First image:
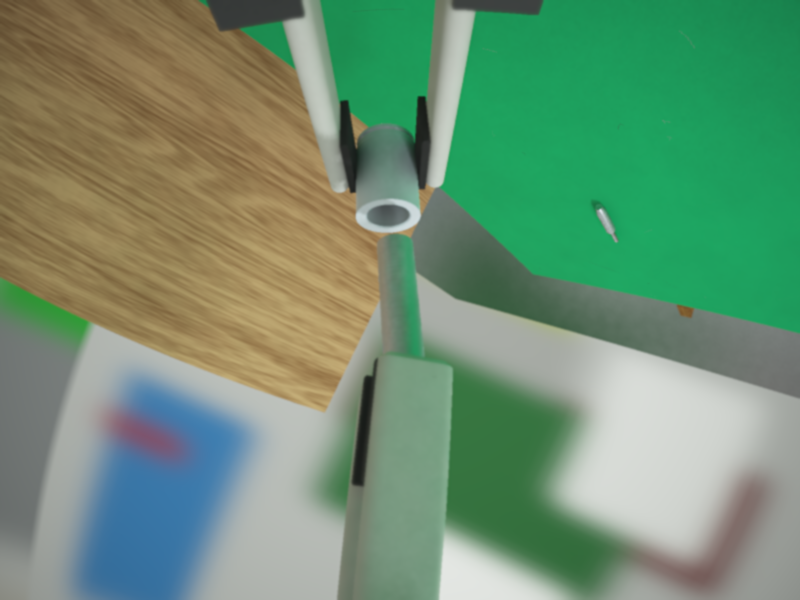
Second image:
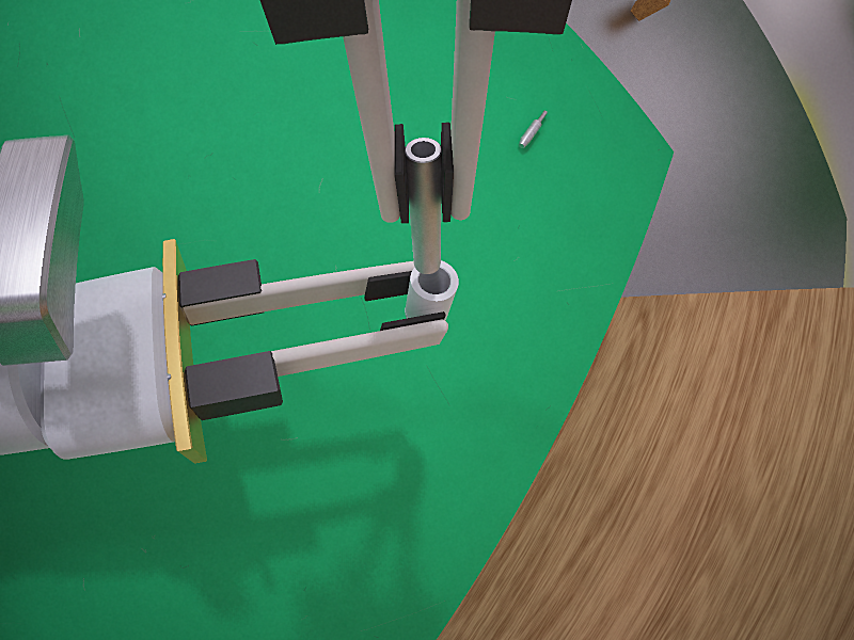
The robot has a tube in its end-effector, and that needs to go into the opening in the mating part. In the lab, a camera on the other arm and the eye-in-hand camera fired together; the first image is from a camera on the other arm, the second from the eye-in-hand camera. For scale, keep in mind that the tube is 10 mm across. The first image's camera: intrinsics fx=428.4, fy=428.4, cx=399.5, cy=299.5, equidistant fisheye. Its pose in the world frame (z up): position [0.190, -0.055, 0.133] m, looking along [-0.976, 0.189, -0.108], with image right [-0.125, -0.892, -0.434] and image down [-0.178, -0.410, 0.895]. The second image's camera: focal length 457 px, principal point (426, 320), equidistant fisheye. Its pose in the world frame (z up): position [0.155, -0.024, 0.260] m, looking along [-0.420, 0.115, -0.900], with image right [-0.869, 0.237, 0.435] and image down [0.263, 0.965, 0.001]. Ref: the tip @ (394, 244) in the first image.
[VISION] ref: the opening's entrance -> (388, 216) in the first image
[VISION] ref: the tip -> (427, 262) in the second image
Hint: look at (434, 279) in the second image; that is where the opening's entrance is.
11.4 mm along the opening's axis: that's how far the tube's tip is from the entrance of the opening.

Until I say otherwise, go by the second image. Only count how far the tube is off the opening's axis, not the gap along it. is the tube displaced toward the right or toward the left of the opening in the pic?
toward the left
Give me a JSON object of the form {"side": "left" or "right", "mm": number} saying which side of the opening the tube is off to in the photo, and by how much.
{"side": "left", "mm": 4.3}
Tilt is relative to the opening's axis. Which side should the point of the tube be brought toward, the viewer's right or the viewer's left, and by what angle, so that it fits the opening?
The viewer's left, 7.5°
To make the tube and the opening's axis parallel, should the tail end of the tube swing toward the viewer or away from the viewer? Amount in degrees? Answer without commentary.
2.2° away
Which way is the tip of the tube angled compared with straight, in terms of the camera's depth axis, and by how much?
Away from the camera, 2.2°
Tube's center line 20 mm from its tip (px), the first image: (400, 308)
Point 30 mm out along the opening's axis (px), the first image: (391, 312)
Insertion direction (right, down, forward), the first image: [-0.04, -0.94, 0.34]
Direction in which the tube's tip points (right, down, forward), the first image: [-0.07, -0.88, 0.46]
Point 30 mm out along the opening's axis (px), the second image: (446, 235)
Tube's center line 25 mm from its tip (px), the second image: (425, 222)
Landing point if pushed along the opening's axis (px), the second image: (423, 278)
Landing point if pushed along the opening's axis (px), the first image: (393, 209)
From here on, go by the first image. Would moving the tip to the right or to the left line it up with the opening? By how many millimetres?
1.6 mm left
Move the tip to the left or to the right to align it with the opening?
Left
